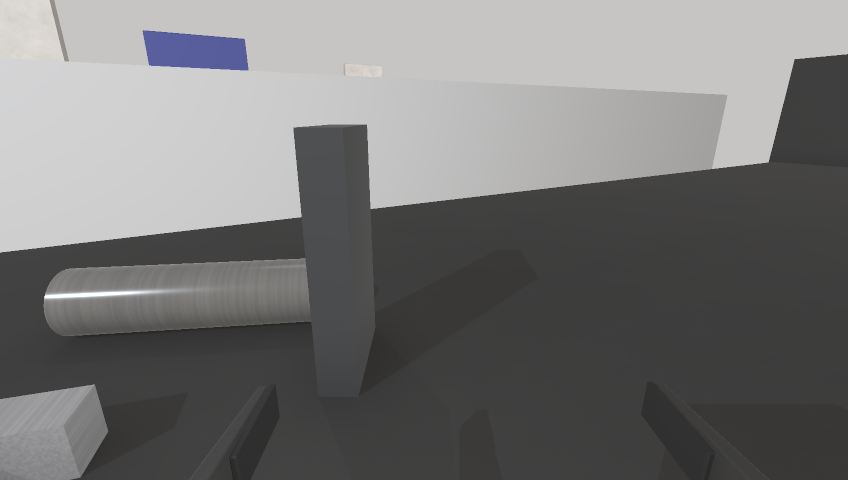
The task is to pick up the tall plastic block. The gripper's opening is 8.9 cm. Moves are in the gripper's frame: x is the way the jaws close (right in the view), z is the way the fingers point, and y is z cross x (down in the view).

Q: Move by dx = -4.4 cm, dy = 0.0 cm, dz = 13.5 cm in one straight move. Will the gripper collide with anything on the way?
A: No
